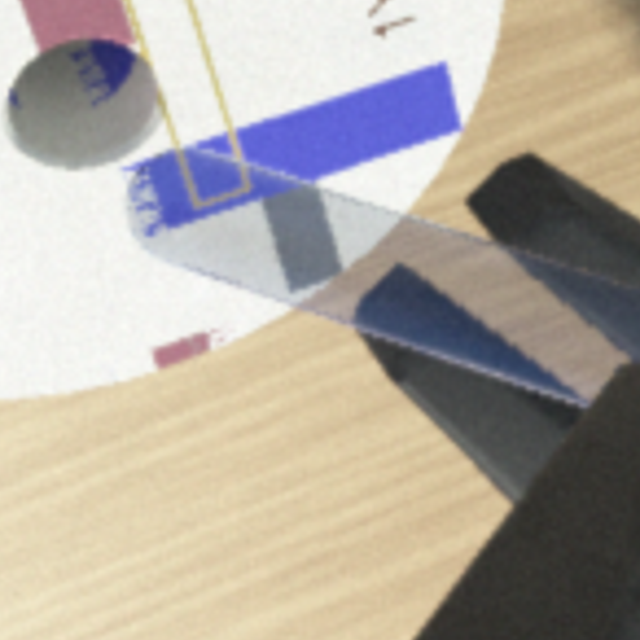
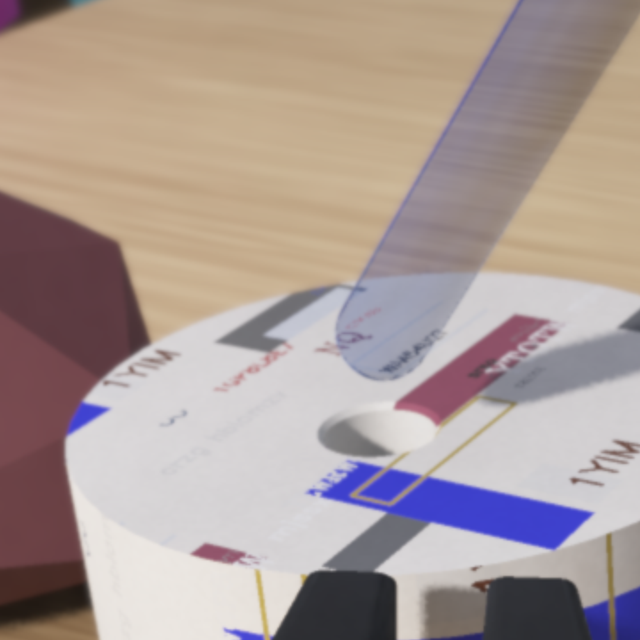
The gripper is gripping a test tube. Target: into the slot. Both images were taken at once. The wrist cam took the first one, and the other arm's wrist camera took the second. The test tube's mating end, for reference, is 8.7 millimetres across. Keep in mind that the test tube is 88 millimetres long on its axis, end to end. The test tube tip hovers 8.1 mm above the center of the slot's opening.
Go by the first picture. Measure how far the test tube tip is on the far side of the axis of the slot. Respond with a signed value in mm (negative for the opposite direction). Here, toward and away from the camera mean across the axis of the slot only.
3.1
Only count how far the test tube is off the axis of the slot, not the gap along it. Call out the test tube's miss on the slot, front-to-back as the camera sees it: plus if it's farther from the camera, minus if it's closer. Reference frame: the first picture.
+3.1 mm
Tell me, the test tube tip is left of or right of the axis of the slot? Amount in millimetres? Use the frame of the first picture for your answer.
0.9 mm right
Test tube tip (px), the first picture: (143, 192)
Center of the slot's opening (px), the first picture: (85, 103)
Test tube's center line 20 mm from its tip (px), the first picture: (365, 265)
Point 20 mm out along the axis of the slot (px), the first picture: (162, 265)
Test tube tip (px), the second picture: (364, 365)
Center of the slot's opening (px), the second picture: (379, 429)
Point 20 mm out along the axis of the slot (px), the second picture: (358, 228)
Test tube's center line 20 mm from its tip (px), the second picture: (460, 204)
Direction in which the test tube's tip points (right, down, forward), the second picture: [-0.46, 0.62, 0.64]
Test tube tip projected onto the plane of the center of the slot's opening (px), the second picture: (372, 444)
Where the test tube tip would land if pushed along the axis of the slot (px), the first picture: (112, 129)
